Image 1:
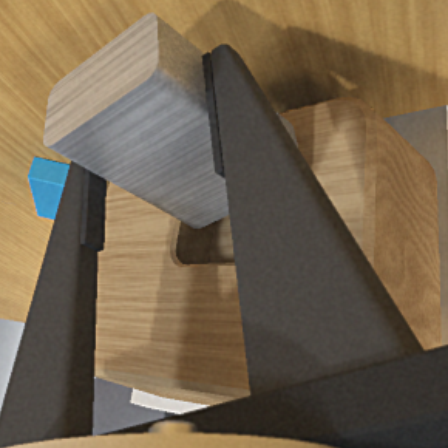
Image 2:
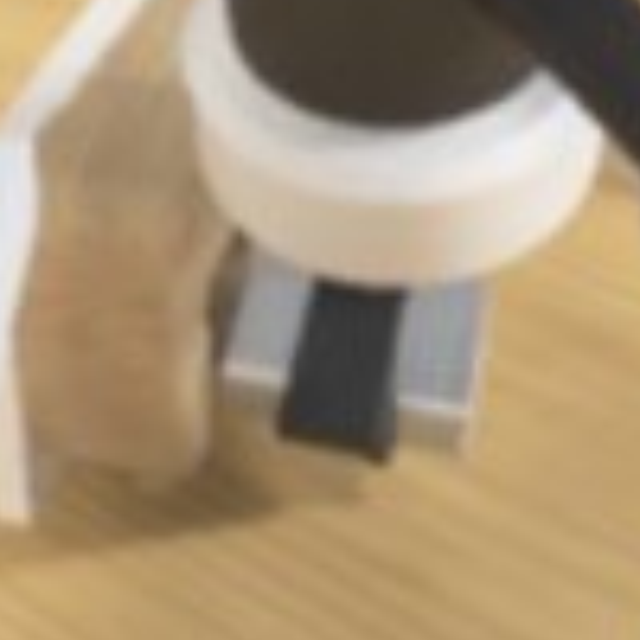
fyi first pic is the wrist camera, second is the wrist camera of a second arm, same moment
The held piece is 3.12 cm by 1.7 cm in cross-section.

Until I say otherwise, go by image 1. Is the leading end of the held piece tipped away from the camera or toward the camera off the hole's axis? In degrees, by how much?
0.0°

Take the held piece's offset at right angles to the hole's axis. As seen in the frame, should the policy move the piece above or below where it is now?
Below

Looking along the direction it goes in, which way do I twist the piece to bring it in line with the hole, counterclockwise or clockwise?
Twist it 17.7° clockwise.

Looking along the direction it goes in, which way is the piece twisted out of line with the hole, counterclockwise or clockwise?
It's twisted 17.7° counterclockwise out of line.
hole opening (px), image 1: (231, 218)
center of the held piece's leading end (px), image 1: (239, 175)
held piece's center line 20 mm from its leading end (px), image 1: (181, 137)
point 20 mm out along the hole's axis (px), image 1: (173, 183)
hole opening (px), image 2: (233, 276)
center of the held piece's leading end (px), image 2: (247, 326)
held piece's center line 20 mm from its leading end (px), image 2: (349, 344)
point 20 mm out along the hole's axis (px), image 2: (336, 293)
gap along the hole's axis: 4 mm
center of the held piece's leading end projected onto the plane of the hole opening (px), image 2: (228, 322)
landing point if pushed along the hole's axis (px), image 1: (249, 182)

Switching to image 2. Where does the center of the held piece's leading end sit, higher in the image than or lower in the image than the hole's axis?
lower
